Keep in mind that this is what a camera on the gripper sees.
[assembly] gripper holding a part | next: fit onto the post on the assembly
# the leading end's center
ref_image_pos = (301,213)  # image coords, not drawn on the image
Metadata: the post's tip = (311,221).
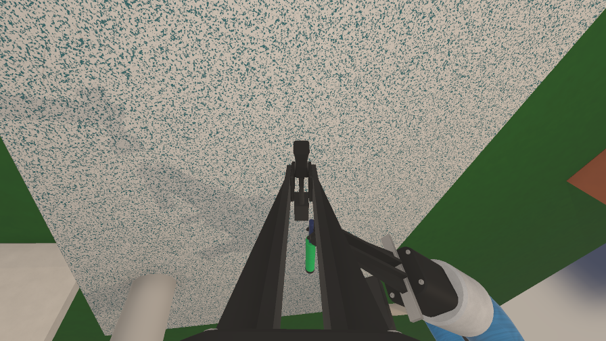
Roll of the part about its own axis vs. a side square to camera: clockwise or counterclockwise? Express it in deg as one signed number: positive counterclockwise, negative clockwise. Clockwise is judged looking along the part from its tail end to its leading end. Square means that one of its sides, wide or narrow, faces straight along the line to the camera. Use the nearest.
0
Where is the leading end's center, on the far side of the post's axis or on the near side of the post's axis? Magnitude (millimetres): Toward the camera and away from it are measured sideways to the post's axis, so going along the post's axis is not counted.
2 mm to the near side
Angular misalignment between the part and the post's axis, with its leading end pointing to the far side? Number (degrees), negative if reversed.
4
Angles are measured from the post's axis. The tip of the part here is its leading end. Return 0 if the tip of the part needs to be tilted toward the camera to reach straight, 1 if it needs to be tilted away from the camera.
0
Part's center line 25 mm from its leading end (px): (301,193)
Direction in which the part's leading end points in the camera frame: [0.02, 0.74, 0.67]
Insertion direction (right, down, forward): [0.02, 0.79, 0.61]
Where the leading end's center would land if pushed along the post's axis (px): (301,223)
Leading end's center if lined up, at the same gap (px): (311,212)
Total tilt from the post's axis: 4°
